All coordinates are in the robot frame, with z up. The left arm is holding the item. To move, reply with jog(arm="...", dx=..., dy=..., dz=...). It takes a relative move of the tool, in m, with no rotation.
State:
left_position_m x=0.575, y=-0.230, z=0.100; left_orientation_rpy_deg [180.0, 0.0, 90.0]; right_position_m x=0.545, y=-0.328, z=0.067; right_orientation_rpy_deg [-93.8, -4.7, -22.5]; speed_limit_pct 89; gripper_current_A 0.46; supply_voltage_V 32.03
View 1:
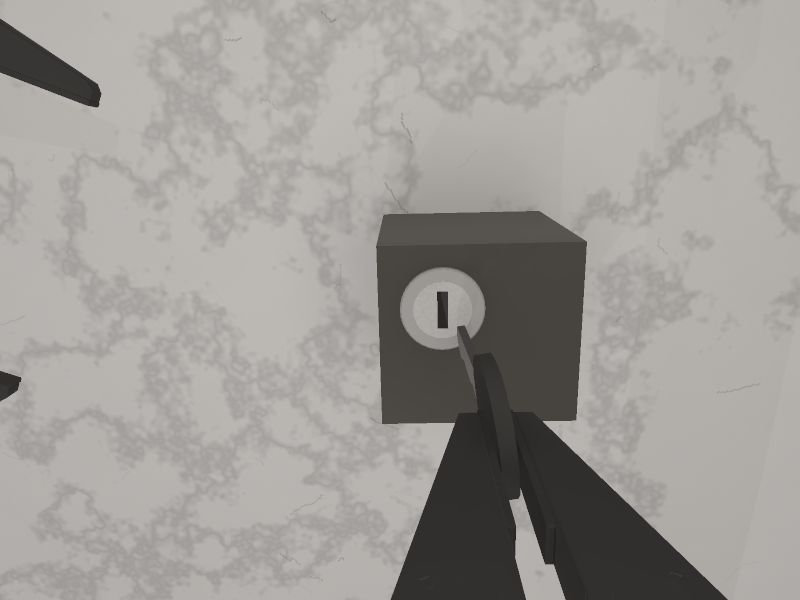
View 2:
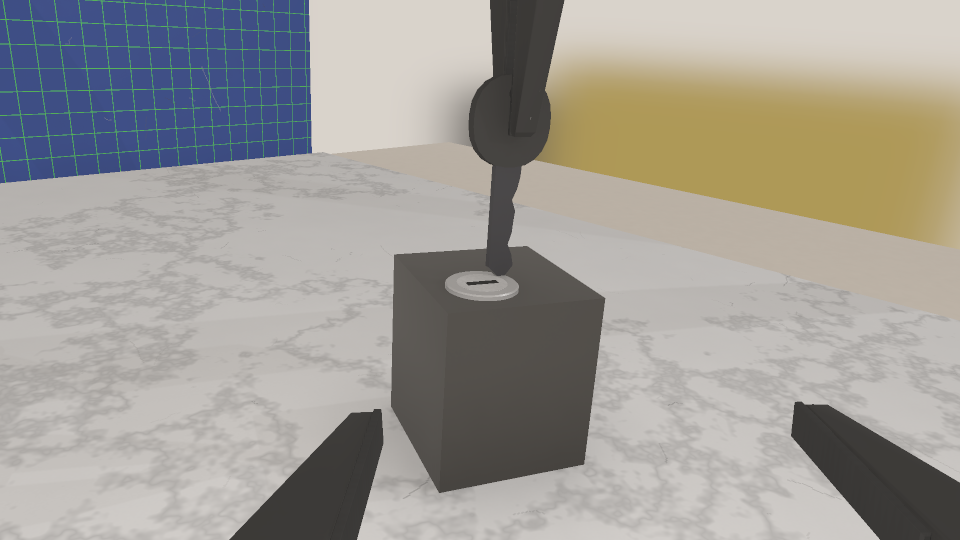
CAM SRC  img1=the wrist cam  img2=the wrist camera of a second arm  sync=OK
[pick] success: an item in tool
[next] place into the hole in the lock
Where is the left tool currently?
x=0.575, y=-0.230, z=0.100
